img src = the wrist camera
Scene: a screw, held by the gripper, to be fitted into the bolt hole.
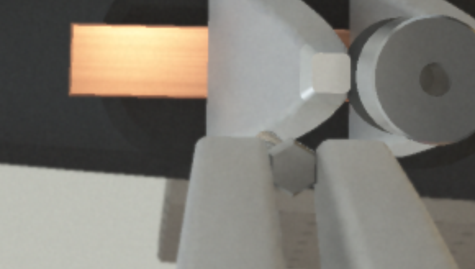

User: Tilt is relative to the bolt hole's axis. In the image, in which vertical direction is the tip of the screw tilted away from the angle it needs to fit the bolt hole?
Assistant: Up

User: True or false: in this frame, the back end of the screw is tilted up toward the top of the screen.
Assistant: False

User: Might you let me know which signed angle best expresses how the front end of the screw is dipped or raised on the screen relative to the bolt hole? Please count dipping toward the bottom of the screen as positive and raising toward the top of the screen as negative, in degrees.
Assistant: -4°

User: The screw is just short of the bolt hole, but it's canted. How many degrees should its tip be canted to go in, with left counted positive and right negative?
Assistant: -2°

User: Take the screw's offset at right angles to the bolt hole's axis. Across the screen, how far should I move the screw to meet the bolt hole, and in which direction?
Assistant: 25 mm to the right

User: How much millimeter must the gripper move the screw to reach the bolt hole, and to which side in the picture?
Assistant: 25 mm to the right

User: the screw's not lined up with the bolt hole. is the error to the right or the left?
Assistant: to the left

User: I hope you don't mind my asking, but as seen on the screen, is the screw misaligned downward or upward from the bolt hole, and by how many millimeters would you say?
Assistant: Downward, 6 mm
